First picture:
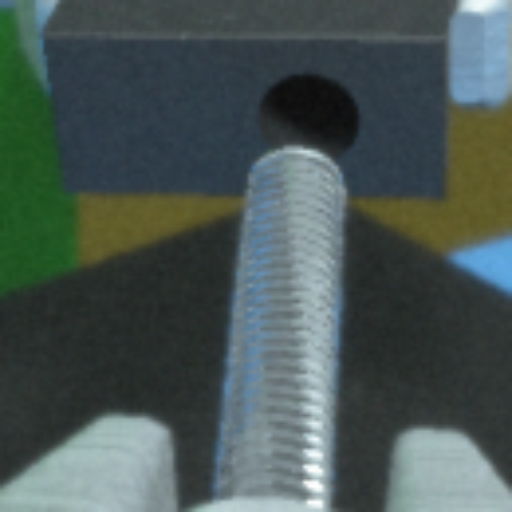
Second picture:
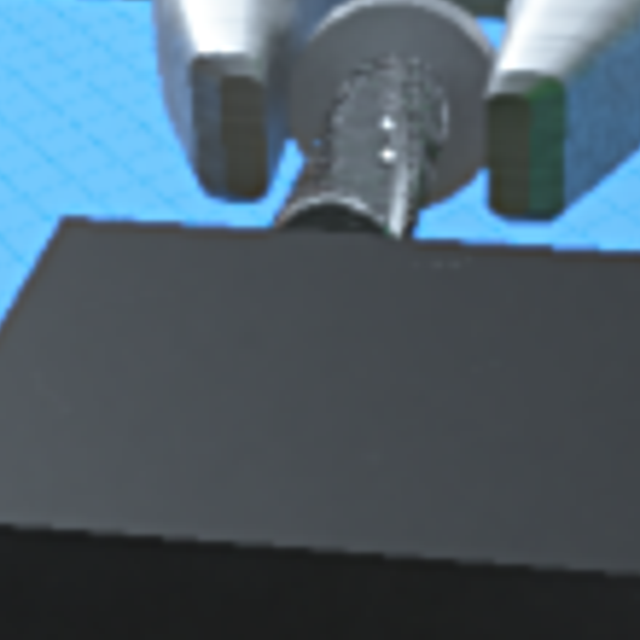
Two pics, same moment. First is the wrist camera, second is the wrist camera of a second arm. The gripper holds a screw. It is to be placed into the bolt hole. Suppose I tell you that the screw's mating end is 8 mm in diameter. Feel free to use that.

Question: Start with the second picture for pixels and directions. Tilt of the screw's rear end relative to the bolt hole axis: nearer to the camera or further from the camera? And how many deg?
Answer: Further, 11°
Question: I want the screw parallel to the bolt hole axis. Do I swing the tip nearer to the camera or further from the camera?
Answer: Further
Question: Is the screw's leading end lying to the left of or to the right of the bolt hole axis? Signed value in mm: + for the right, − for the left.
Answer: 0
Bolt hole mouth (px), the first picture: (308, 119)
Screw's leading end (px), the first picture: (296, 182)
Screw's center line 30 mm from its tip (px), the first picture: (274, 479)
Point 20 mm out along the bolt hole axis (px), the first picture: (283, 245)
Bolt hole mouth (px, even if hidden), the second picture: (297, 363)
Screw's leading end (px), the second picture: (331, 264)
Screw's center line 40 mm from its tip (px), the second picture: (397, 100)
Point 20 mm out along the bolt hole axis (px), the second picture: (356, 192)
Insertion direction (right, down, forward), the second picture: [-0.13, 0.41, -0.90]
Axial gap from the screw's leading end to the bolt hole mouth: 11 mm
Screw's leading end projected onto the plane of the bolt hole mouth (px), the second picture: (297, 362)
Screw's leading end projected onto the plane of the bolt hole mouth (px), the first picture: (308, 118)
